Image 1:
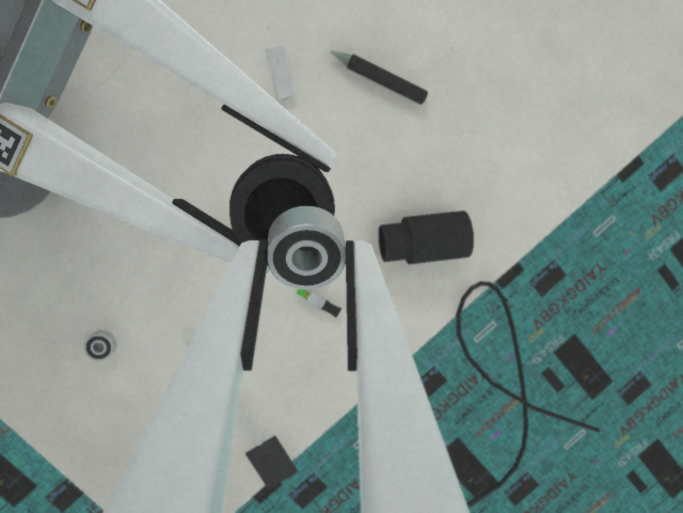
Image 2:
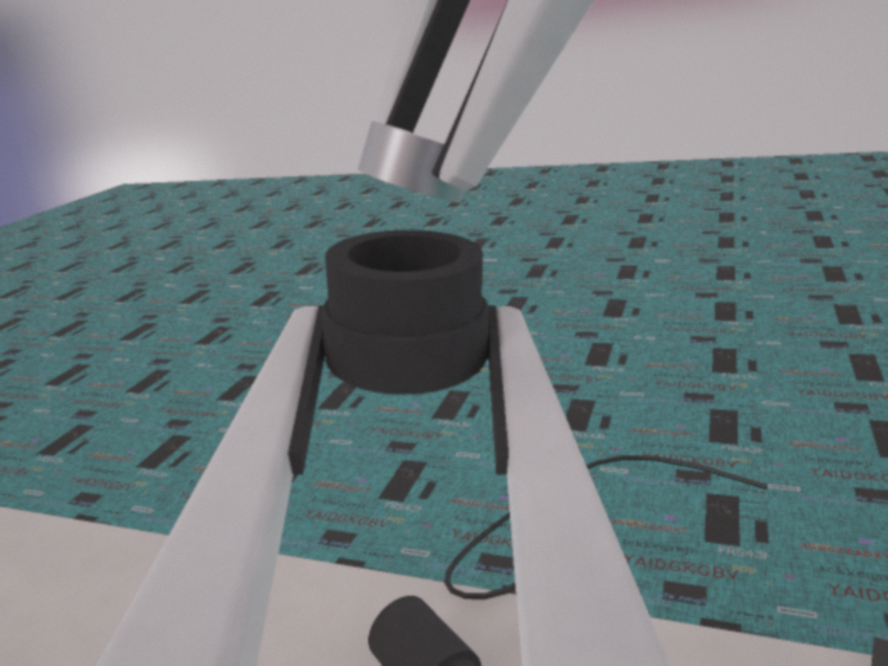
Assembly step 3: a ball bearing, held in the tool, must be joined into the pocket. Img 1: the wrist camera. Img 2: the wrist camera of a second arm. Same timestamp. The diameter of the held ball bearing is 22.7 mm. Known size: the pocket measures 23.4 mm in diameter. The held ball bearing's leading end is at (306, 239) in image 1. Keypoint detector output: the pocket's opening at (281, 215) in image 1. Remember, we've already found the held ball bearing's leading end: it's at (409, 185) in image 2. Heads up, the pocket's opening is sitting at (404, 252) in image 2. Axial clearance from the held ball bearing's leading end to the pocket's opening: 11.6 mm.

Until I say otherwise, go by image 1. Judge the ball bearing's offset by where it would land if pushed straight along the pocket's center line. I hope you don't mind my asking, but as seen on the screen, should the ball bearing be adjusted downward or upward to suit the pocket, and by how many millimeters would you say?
Upward, 5.4 mm
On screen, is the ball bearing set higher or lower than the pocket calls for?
lower
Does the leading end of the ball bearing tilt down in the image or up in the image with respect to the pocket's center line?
up
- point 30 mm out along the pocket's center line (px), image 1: (278, 234)
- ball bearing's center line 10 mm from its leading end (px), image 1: (306, 258)
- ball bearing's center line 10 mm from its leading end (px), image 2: (423, 139)
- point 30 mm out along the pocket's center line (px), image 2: (400, 100)
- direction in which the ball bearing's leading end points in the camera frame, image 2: [-0.30, 0.92, 0.23]
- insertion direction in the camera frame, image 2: [0.00, 0.91, 0.42]
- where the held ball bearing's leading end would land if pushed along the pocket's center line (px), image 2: (410, 238)
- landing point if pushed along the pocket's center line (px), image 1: (305, 231)
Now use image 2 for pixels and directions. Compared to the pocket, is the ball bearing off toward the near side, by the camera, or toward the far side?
Toward the far side, 9.2 mm.
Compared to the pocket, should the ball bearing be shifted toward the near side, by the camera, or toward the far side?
Toward the near side, 9.2 mm.
